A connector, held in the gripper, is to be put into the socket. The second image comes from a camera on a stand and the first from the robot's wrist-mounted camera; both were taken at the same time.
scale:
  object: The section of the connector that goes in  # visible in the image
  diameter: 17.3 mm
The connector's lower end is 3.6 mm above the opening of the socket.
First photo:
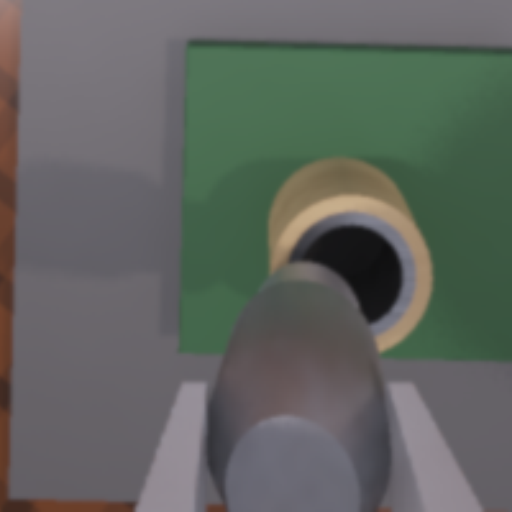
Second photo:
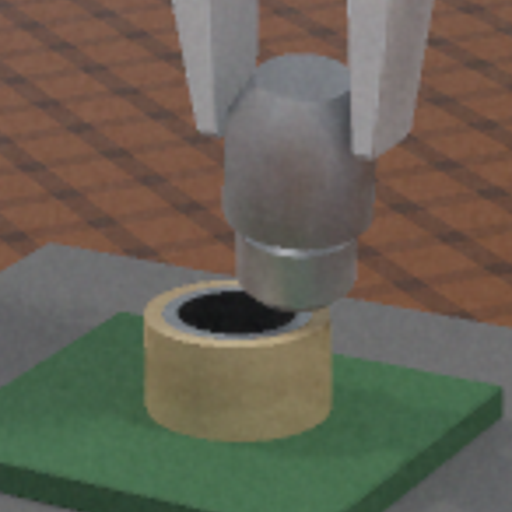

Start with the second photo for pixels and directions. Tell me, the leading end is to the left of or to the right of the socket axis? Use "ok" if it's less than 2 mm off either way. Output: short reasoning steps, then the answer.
Leading end at (294, 290), socket at (236, 312)
Gap along the axis ≈ 3.6 mm
Pushed straight in, it lands at (295, 313)
Its miss has a component of 58.5 px to the right
Scale that way ≈ 6.83 px/mm
Offset = 58.5 / 6.83 = 8.6 mm
Final answer: Right
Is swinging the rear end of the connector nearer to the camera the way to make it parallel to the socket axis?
No
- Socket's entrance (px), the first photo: (351, 276)
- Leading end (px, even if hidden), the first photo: (307, 312)
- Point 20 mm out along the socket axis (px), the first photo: (374, 368)
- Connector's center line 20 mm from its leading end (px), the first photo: (300, 390)
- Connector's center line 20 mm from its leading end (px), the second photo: (299, 175)
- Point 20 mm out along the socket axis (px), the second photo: (234, 187)
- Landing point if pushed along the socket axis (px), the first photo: (305, 297)
